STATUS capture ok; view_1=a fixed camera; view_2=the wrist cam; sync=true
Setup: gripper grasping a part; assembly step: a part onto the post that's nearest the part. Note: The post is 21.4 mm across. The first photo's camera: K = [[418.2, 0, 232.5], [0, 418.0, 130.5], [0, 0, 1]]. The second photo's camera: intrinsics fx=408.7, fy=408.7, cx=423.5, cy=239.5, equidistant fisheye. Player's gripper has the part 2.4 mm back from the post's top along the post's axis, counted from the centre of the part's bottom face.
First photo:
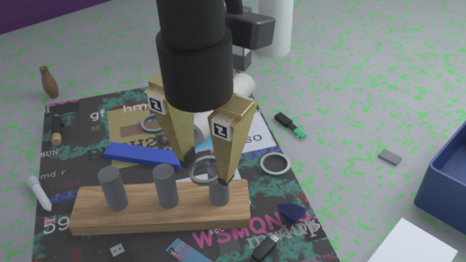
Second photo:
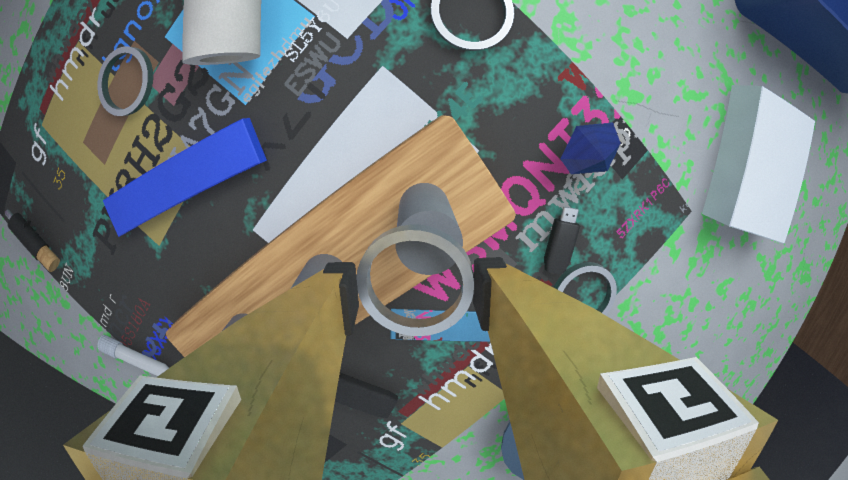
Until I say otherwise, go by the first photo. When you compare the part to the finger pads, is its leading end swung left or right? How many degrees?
Can't tell exactly from this view: probably between 19 degrees left and 27 degrees right. I'd look again from closer, or from another side.

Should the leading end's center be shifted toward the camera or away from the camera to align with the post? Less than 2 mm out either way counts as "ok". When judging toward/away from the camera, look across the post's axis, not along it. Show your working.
The first photo: leading end at [207, 172], post at [217, 168]
The second photo: leading end at [416, 278], post at [429, 243]
Let g be the gap along the axis, d the offset away from the first photo's camera, and s the offset to the right in the first photo
s ≈ -10.1 mm
In the first photo it looks -2.9 mm out along the axis: 0.68 g + 0.73 d + 0.01 s = -2.9
In the second photo it looks 10.5 mm out along the axis: 0.32 g - 0.81 d - 0.48 s = 10.5
Solving: g = 2.4 mm, d = -6.0 mm
Answer: away

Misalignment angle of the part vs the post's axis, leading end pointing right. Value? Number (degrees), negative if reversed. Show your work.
Leading end at [207, 172]
10 mm back along its center line: [205, 165]
If it were straight, that would be at [207, 165]
The difference has a component of 1.2 px left
At about 1.03 px/mm, that's 1.2 / 1.03 = 1.2 mm
Its back end leans asin(1.2 / 10) = 7° that way, so its leading end points right
Answer: 7

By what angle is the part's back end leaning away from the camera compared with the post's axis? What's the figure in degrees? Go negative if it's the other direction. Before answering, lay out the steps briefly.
Leading end at [207, 172]
10 mm back along its center line: [205, 165]
If it were straight, that would be at [207, 165]
The difference has a component of 0.3 px away from the camera
At about 0.75 px/mm, that's 0.3 / 0.75 = 0.4 mm
Its back end leans asin(0.4 / 10) = 2° that way, so its leading end points toward the camera
Answer: 2
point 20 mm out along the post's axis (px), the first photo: [216, 154]
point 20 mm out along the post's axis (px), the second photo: [432, 267]
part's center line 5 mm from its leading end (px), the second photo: [414, 285]
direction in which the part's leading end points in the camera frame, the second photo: [0.09, -0.34, 0.93]
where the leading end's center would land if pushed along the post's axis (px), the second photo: [416, 275]
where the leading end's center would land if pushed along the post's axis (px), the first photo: [207, 174]
